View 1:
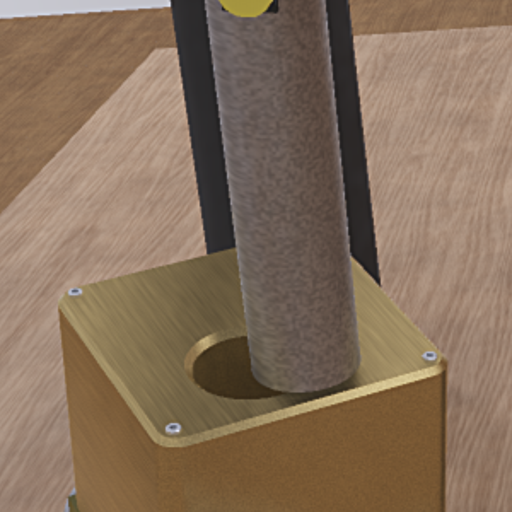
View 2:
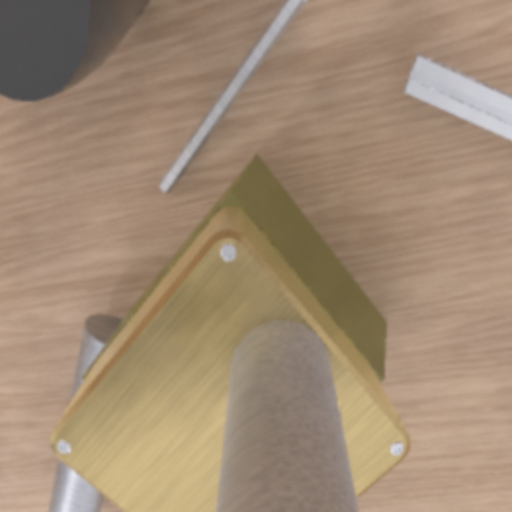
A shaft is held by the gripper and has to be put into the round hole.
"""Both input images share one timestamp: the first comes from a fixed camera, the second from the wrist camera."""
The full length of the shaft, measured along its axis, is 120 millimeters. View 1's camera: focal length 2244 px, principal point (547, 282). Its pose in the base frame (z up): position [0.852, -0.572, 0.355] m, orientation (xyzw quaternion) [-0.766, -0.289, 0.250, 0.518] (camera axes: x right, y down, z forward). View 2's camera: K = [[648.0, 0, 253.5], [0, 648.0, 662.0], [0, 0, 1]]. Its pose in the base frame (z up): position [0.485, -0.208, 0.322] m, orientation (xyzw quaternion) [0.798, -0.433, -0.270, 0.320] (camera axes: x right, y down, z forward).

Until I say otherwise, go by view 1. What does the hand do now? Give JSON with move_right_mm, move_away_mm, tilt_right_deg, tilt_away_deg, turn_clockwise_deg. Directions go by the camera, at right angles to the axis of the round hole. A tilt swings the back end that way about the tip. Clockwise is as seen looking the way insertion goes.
{"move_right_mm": -14.7, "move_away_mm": 4.3, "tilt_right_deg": 4, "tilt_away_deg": -3, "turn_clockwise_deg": 0}
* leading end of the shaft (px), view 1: (306, 363)
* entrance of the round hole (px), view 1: (251, 361)
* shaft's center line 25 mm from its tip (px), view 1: (297, 282)
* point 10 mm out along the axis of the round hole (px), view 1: (250, 330)
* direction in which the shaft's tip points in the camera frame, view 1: [0.05, 0.87, 0.48]
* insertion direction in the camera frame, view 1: [-0.03, 0.85, 0.53]
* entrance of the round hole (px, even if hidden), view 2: (283, 424)
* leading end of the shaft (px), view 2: (280, 374)
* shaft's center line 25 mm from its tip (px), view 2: (282, 410)
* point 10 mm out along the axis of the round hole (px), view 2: (285, 436)
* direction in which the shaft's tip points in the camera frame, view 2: [0.01, -0.70, 0.71]
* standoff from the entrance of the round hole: 2 mm
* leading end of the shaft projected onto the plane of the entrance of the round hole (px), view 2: (280, 372)
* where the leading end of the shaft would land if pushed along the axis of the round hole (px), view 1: (306, 368)
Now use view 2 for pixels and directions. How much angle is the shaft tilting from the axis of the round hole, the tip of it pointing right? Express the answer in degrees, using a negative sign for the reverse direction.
2.5
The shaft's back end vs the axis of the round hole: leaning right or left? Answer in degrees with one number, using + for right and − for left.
-2.5
